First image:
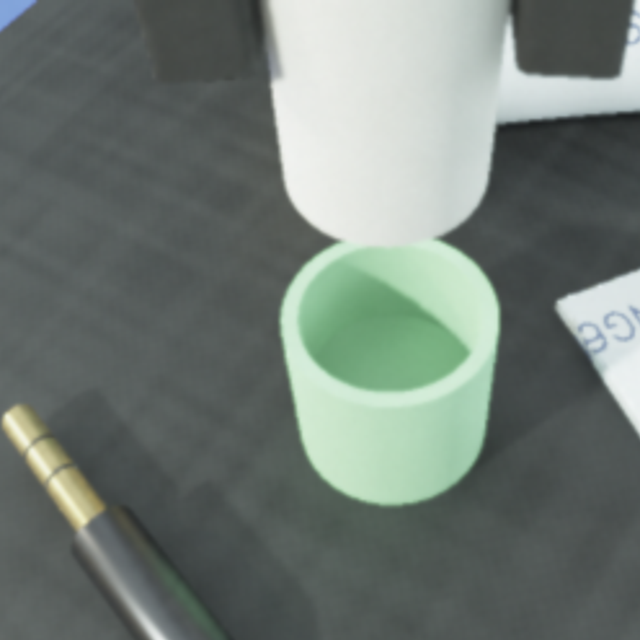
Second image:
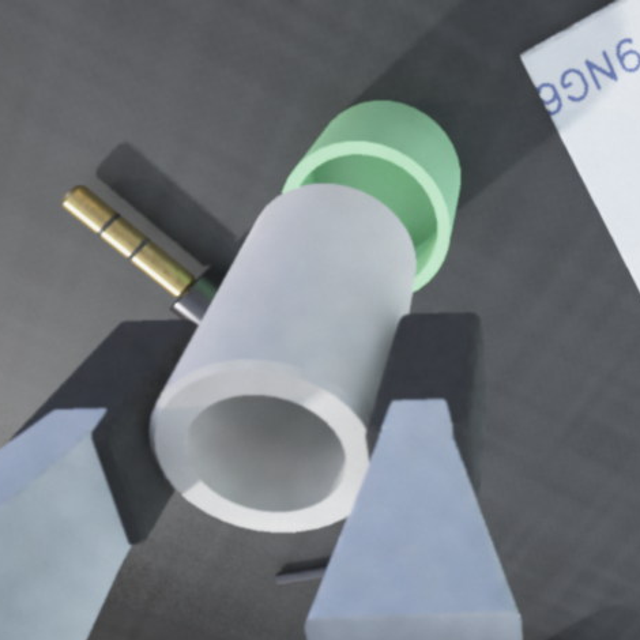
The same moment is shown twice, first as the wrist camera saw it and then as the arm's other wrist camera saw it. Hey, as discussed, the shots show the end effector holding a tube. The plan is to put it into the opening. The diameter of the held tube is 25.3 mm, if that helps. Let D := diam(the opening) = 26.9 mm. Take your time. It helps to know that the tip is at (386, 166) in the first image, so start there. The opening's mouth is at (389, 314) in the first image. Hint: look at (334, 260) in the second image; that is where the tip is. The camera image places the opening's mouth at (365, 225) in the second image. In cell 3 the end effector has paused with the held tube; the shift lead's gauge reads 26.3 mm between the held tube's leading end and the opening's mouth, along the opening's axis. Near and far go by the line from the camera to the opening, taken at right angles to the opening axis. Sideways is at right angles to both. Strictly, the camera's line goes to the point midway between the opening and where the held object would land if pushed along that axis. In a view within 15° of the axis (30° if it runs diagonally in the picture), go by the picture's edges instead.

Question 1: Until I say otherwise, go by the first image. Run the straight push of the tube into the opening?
No. Swing the tube's tail end 5 degrees away from the camera, pivoting on its tip. Shift the tube 4 mm towards the camera. Then push it straight in.
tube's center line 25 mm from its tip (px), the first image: (385, 21)
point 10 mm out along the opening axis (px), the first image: (388, 271)
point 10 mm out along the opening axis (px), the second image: (356, 246)
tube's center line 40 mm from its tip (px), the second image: (280, 419)
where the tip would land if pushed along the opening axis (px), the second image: (362, 203)
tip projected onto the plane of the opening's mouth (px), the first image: (389, 291)

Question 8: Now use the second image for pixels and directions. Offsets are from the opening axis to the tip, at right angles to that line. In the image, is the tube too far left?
Yes

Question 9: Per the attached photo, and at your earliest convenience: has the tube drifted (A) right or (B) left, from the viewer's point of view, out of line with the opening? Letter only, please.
B
